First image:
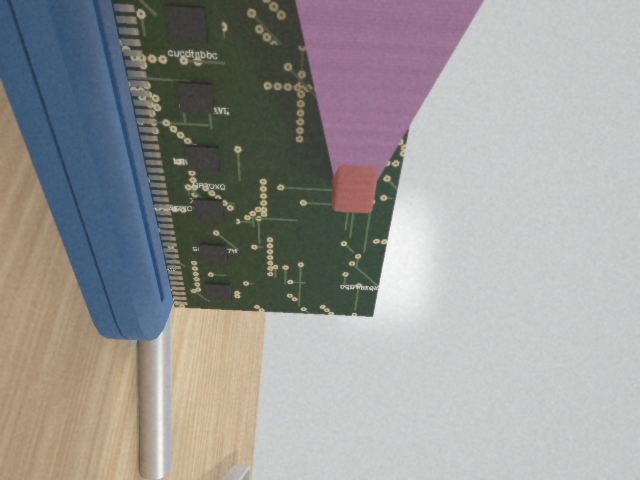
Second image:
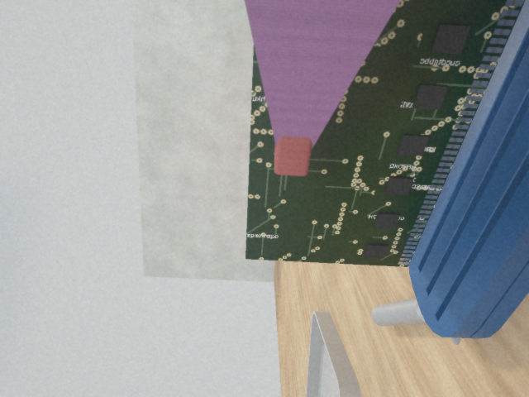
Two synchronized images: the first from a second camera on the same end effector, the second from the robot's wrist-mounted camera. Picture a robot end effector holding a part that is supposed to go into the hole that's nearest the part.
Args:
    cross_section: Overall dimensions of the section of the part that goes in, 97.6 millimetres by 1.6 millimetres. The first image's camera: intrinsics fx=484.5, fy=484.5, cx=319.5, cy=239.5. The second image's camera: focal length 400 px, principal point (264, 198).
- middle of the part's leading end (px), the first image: (144, 156)
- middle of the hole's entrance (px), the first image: (129, 151)
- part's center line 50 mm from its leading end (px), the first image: (368, 169)
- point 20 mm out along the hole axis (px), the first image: (219, 156)
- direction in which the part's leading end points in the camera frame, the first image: [-1.00, -0.05, -0.02]
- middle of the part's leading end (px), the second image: (458, 148)
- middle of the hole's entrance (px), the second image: (474, 152)
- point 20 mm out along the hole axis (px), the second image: (401, 148)
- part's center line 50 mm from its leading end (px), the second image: (276, 138)
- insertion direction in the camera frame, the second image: [1.00, 0.05, 0.03]
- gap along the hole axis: 3.6 mm
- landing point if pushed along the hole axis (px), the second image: (471, 149)
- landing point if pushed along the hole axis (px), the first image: (127, 156)
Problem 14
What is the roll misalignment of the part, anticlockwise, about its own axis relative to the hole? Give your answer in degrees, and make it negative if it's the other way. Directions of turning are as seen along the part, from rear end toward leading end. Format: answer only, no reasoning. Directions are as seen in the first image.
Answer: 0
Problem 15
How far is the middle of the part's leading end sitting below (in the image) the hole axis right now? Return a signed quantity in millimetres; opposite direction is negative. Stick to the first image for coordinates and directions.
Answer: 1.0
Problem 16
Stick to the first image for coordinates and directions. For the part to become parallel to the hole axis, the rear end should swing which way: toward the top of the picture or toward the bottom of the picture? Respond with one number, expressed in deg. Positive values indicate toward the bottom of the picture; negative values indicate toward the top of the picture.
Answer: 0
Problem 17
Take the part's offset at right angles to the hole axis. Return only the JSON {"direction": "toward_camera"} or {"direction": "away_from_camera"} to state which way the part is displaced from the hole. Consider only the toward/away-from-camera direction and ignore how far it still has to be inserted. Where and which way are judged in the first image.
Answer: {"direction": "toward_camera"}
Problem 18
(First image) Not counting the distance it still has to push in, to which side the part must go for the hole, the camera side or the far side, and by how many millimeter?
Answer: To the far side, 1.3 mm.
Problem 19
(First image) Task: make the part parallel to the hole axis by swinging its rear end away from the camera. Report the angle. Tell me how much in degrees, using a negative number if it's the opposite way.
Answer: 0
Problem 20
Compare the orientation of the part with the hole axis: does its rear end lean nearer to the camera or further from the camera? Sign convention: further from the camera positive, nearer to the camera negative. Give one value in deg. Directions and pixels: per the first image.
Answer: 0
